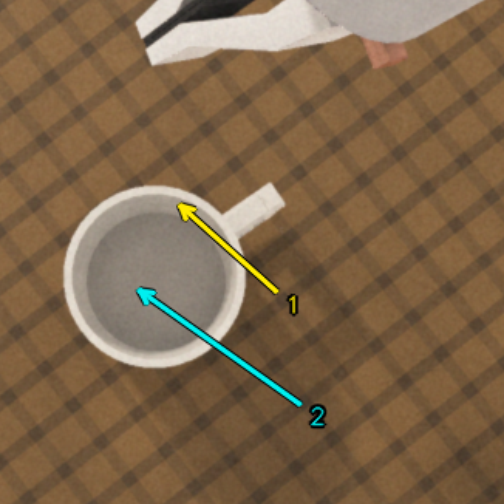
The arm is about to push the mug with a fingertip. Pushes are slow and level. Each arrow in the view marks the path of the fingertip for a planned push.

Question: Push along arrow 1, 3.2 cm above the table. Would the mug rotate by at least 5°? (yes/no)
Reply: yes
